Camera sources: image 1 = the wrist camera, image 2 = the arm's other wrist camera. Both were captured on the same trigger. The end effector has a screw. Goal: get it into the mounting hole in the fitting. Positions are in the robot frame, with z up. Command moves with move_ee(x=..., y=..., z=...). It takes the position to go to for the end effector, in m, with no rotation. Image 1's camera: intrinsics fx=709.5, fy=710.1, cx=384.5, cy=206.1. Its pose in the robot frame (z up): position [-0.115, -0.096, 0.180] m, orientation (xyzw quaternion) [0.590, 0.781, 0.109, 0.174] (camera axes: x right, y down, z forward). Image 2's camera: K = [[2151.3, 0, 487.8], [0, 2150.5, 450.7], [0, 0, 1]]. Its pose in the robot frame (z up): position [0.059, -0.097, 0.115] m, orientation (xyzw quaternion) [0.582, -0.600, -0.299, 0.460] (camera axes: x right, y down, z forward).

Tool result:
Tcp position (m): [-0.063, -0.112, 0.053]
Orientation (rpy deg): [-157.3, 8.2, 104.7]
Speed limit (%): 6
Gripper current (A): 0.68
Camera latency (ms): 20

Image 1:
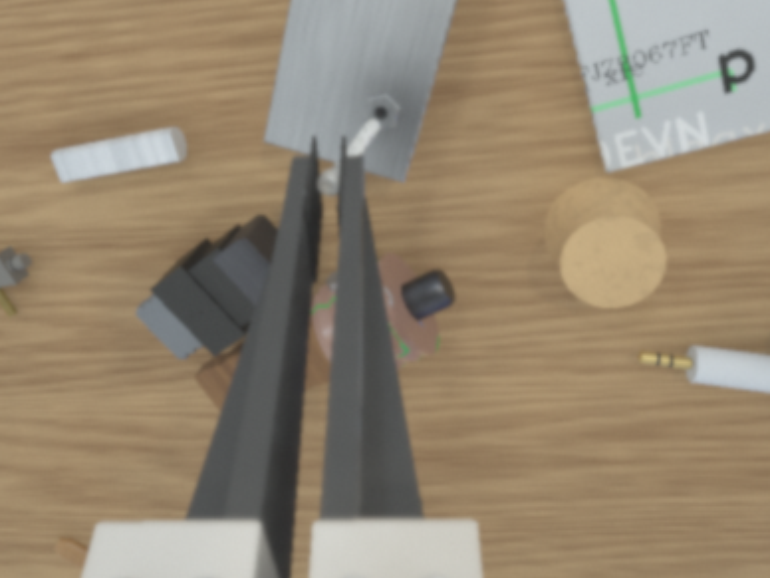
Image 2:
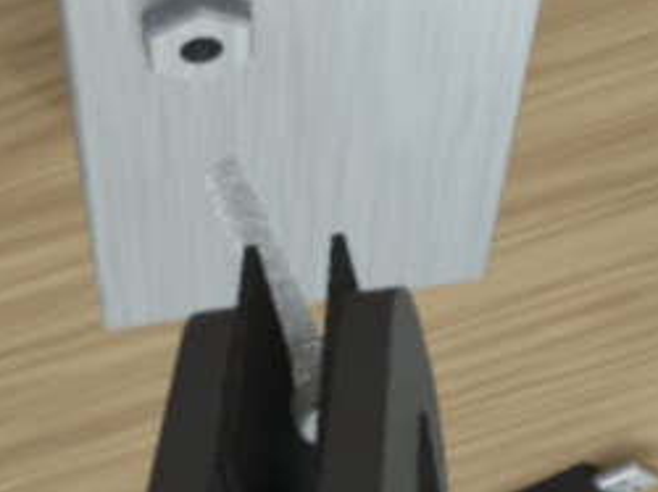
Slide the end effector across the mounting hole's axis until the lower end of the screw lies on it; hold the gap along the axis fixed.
move_ee(x=-0.063, y=-0.112, z=0.053)
